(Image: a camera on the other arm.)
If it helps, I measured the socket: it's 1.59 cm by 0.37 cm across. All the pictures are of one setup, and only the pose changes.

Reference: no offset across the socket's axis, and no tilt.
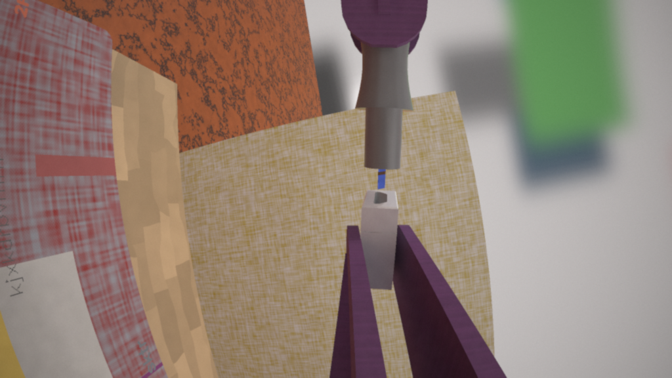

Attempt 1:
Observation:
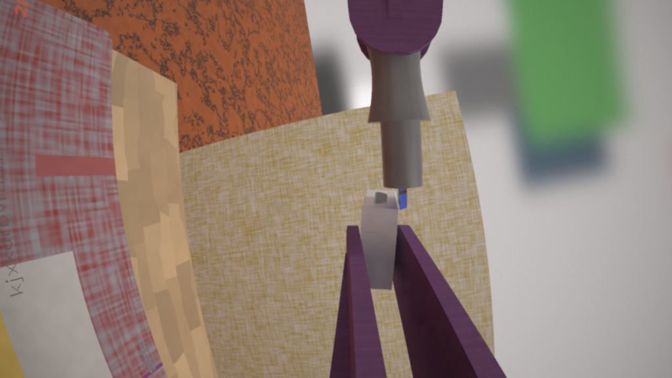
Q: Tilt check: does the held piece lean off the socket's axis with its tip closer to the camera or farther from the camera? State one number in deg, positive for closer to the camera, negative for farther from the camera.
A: 1
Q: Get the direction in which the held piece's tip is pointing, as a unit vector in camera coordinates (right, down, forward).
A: [0.06, 0.98, 0.16]
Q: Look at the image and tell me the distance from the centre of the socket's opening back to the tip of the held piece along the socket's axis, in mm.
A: 0.4 mm

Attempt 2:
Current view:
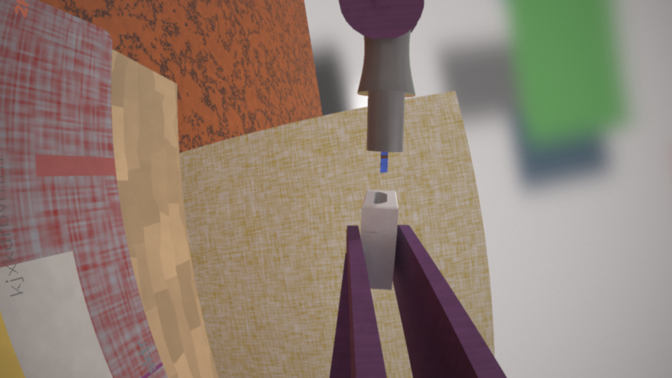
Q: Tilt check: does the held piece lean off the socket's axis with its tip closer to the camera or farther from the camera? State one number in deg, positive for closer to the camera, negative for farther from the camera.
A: 0
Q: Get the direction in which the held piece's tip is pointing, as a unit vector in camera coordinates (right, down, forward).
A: [-0.02, 0.98, 0.19]
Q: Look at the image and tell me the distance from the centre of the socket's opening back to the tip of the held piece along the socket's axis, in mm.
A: 8.0 mm

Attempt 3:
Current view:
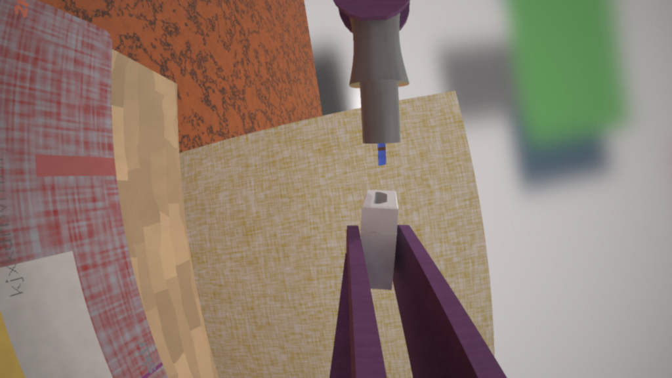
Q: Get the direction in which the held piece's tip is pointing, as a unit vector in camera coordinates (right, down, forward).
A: [0.05, 0.98, 0.19]
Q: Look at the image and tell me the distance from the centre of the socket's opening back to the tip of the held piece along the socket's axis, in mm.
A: 10.4 mm

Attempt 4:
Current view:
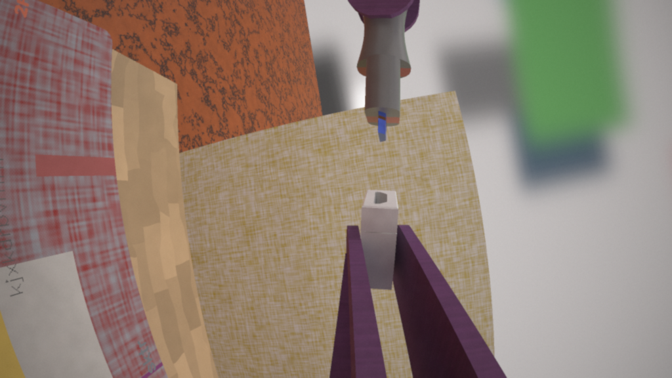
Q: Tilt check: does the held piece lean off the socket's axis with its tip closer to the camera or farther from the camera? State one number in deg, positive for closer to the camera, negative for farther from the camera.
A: 14
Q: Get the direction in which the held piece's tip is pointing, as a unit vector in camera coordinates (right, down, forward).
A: [-0.06, 1.00, -0.04]
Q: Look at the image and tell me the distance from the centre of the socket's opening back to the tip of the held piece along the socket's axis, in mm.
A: 17.1 mm
